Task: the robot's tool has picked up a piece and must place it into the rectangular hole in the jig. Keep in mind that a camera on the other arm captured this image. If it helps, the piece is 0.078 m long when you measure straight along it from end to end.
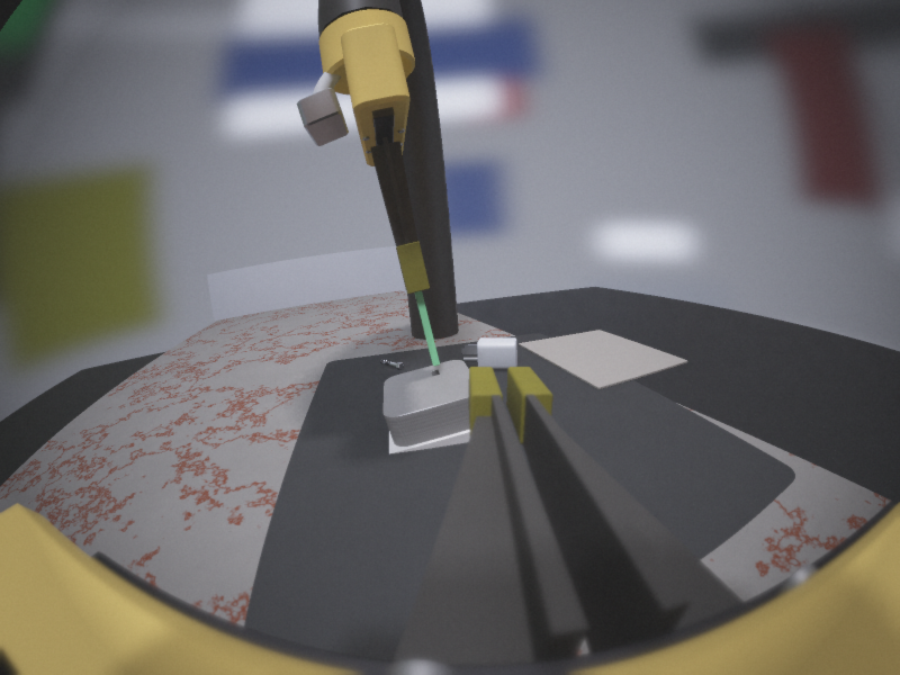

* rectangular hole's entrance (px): [435, 372]
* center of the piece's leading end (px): [436, 364]
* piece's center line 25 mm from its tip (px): [428, 333]
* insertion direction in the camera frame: [0.21, 0.94, 0.28]
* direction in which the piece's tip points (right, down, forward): [0.23, 0.96, 0.17]
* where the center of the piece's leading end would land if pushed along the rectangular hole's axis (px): [438, 372]
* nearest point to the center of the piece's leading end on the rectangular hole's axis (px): [433, 365]
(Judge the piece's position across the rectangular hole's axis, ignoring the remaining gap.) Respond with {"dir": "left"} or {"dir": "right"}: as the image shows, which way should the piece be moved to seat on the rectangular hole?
{"dir": "left"}
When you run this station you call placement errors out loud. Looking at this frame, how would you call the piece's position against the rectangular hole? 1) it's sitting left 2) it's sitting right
2
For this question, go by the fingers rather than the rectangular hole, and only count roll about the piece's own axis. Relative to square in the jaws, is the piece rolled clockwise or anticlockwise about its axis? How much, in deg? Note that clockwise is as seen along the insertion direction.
Unclear from this view: somewhere between 11.0° clockwise and 28.0° anticlockwise. A closer look or another angle would help.
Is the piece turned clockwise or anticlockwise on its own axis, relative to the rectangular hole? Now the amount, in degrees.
Hard to tell from this view: somewhere between 25.0° clockwise and 14.0° anticlockwise. I'd look again from closer, or from another side.
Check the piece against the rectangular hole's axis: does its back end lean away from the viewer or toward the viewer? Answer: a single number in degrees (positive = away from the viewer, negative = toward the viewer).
6.4
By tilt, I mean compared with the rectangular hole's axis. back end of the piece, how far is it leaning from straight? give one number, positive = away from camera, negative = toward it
+6.4°
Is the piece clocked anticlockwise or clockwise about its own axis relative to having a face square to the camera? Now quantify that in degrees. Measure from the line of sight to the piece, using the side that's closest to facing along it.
Unclear from this view: probably between 30.0° clockwise and 9.0° anticlockwise. I'd look again from closer, or from another side.
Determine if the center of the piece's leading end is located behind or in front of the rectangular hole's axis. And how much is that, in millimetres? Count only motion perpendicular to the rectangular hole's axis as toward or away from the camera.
Can't tell exactly from this view: probably between 8 mm in front and 3 mm behind. I'd look again from closer, or from another side.
